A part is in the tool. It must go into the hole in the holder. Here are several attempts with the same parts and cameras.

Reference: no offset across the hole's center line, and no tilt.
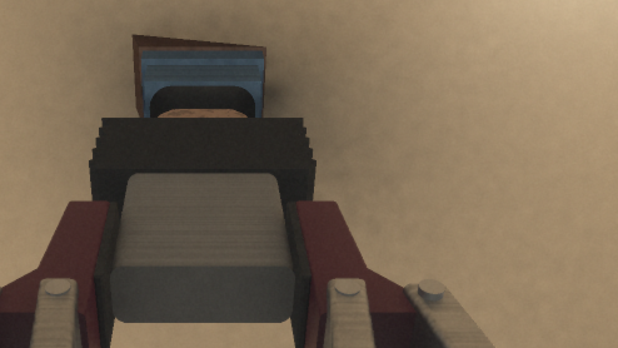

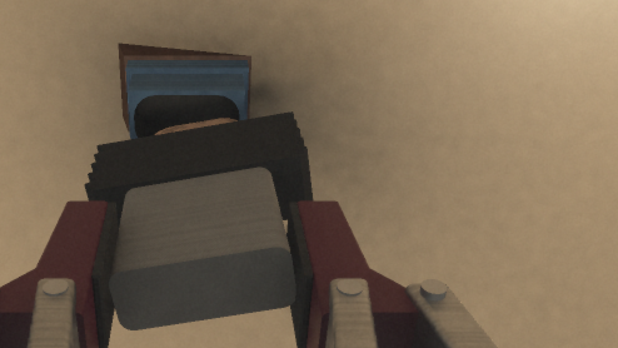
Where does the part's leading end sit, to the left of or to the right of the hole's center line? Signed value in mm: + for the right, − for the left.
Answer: 4.1
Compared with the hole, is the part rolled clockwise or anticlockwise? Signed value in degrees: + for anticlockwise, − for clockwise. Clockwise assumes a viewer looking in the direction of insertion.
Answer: 10
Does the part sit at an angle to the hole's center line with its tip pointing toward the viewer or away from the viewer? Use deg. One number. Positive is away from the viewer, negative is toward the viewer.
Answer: 4
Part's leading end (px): [199, 140]
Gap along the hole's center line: 9.9 mm

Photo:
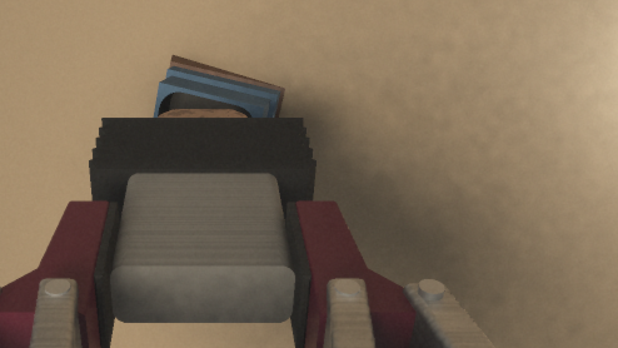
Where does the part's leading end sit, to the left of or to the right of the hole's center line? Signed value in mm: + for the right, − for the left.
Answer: 4.4
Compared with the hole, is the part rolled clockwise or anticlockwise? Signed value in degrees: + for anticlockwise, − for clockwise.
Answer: 10
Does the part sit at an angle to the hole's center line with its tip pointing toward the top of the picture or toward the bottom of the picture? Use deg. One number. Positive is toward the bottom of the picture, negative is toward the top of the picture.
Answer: -11
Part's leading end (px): [202, 127]
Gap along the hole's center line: 22.4 mm

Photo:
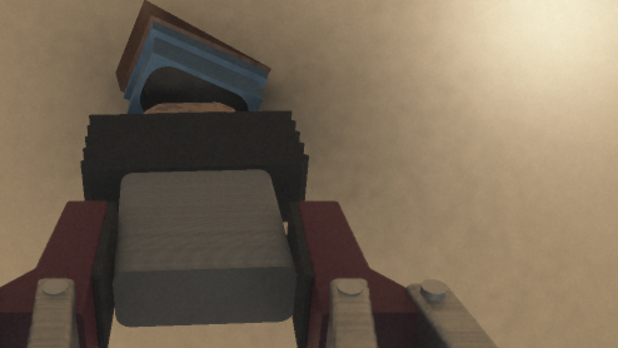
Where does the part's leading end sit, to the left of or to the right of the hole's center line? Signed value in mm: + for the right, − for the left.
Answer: -1.5
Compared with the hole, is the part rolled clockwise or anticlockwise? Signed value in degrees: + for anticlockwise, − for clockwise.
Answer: 24
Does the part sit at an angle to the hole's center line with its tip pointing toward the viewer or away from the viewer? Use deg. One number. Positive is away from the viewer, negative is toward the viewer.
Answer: -2
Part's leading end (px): [189, 120]
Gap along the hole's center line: 4.3 mm

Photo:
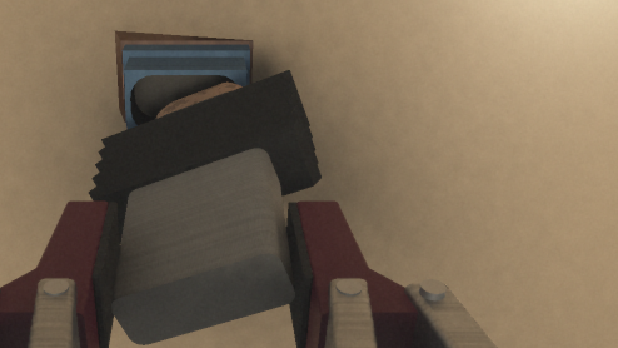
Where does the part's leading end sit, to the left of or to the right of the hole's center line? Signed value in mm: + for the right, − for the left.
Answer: 6.0
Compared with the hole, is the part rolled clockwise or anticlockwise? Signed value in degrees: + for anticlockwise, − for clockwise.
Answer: 22
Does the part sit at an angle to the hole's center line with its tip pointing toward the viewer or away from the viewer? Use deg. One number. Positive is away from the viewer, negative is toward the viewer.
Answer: -10
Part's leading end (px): [205, 108]
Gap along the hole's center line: 2.4 mm

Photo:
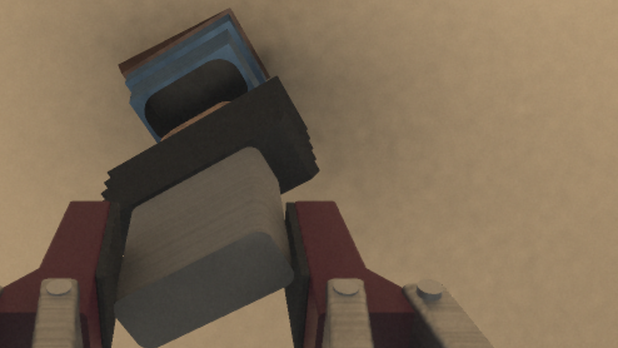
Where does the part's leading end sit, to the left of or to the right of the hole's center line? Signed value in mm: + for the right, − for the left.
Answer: 3.3
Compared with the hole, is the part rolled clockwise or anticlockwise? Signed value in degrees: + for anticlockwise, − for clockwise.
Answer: 0
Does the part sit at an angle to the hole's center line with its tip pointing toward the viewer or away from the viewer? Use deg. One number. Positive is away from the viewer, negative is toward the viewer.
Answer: 1
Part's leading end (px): [205, 131]
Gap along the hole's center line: 10.8 mm

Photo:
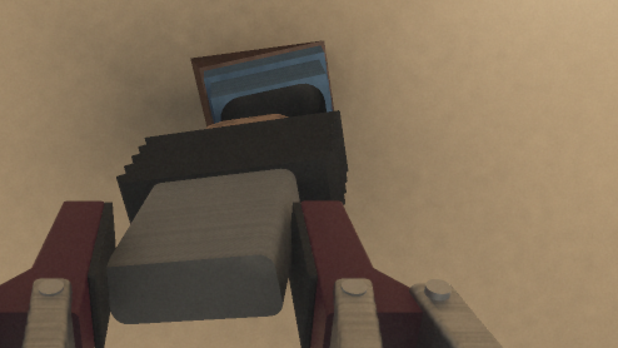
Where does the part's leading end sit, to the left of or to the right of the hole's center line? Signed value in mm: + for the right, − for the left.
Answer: -7.7
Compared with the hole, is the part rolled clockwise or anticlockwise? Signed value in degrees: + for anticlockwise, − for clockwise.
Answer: 0
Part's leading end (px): [252, 135]
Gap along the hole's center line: 12.1 mm

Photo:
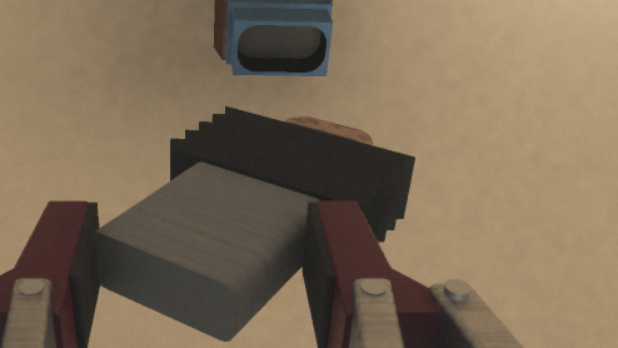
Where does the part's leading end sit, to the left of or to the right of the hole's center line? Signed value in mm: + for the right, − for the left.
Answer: 7.7
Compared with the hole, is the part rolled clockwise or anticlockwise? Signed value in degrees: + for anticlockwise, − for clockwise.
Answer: 1
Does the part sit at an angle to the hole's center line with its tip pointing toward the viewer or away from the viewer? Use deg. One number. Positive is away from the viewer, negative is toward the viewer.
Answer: 15
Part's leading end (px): [333, 141]
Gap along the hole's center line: 76.5 mm
